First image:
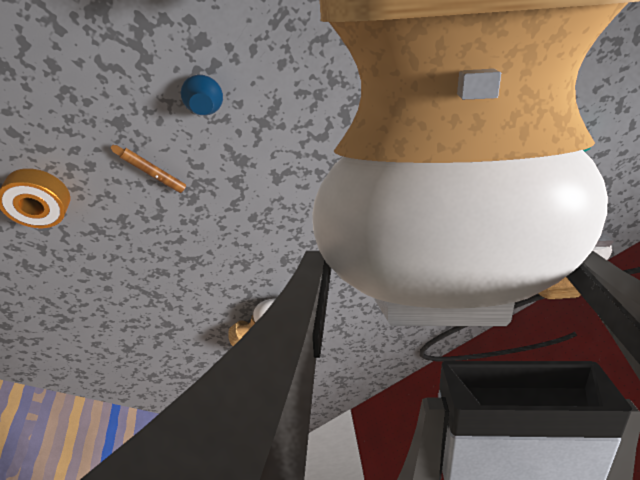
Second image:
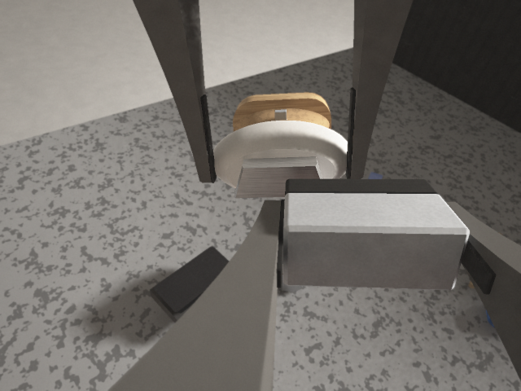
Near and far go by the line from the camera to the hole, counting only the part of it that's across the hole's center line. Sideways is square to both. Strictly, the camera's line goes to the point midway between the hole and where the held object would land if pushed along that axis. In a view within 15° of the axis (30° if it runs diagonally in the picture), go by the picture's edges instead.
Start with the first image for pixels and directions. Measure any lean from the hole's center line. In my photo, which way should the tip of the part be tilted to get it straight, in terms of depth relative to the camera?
Toward the camera
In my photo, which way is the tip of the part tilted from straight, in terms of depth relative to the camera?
Away from the camera
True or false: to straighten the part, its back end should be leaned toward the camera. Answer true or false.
false
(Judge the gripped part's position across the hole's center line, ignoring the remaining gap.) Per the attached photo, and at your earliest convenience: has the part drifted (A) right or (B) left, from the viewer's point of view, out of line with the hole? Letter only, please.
B
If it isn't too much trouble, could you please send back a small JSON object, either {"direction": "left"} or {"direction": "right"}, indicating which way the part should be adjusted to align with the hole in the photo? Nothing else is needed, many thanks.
{"direction": "right"}
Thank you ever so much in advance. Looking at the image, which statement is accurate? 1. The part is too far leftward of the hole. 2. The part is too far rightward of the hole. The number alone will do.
1
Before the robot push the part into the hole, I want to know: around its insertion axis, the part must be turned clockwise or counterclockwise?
Counterclockwise
